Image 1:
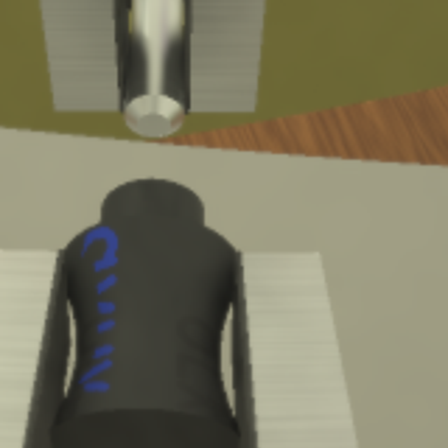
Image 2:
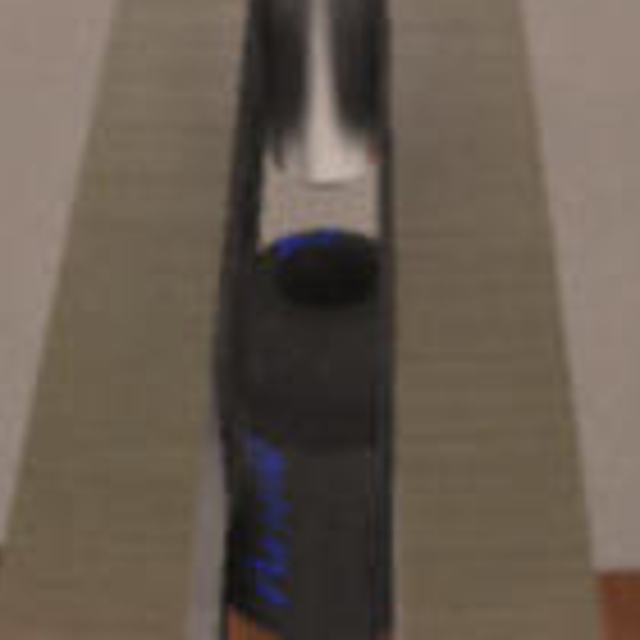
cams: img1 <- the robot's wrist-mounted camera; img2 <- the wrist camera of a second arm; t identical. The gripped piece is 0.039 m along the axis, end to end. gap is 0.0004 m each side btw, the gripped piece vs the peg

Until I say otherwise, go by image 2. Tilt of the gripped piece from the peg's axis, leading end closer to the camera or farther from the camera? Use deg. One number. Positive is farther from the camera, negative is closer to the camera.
0
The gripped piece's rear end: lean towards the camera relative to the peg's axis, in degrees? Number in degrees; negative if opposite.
0
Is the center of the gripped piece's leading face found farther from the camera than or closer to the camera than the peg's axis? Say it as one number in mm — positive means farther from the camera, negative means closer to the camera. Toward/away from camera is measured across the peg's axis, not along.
3
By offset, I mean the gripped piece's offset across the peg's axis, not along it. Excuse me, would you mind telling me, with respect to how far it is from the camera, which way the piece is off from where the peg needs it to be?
Too far from the camera
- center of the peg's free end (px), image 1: (153, 125)
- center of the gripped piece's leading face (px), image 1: (152, 211)
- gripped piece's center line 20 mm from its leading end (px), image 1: (149, 327)
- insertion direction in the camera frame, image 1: [0.01, -0.62, 0.79]
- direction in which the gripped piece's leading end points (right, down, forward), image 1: [0.01, -0.62, 0.79]
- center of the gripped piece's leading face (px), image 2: (326, 274)
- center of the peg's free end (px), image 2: (322, 170)
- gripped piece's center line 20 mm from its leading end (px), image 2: (328, 429)
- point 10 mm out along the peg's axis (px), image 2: (324, 261)
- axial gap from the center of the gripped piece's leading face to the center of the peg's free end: 14 mm
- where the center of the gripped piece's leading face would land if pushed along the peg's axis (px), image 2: (325, 149)
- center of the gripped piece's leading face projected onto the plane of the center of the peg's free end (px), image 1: (154, 140)
